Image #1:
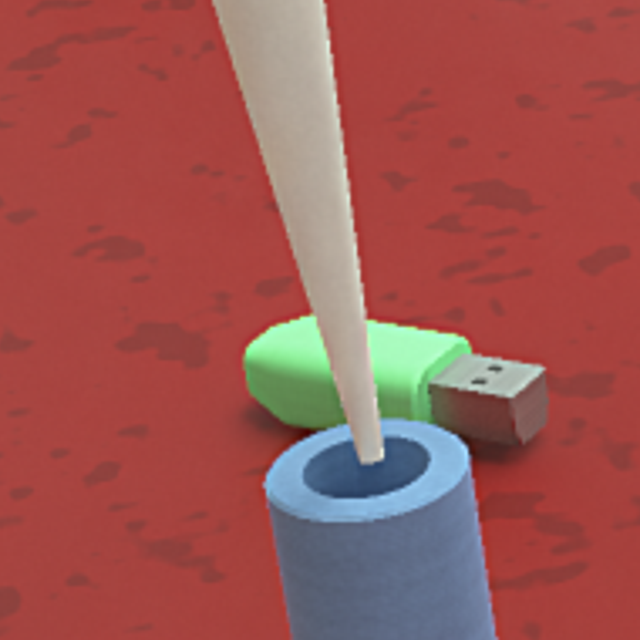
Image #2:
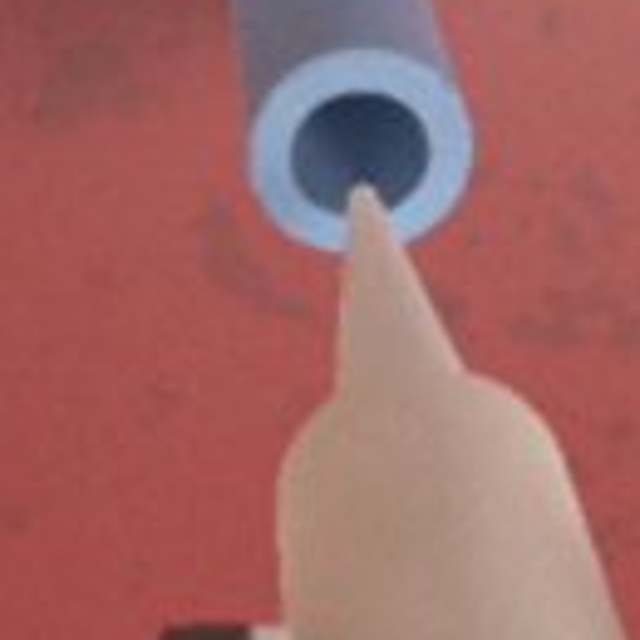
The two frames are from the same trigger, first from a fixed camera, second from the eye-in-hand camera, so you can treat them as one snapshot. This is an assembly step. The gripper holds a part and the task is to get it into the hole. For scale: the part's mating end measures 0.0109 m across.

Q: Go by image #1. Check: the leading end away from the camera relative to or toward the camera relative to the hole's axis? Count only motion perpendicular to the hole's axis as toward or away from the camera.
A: toward

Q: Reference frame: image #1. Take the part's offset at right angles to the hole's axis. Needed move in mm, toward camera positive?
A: -3 mm
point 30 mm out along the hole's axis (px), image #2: [399, 337]

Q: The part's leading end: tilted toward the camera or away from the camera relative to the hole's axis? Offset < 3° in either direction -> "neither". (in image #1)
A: toward

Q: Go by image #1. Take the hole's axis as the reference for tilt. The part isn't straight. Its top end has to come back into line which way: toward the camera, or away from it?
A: toward

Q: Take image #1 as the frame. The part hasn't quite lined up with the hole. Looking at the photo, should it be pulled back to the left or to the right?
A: It should be pulled back to the left.

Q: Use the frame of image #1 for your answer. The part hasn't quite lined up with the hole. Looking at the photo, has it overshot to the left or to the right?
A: It has overshot to the right.
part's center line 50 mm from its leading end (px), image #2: [415, 468]
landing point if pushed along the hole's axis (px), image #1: [375, 480]
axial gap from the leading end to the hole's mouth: 2 mm
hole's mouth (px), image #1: [366, 466]
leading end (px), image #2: [362, 198]
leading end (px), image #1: [372, 458]
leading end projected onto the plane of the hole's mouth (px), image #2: [359, 186]
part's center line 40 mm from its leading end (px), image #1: [276, 32]
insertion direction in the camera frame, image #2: [-0.02, -0.43, 0.90]
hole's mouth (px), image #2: [359, 155]
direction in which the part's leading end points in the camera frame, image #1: [0.18, 0.92, 0.35]

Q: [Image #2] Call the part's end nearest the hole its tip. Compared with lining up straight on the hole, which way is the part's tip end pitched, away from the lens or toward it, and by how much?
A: Away from the lens, 8°
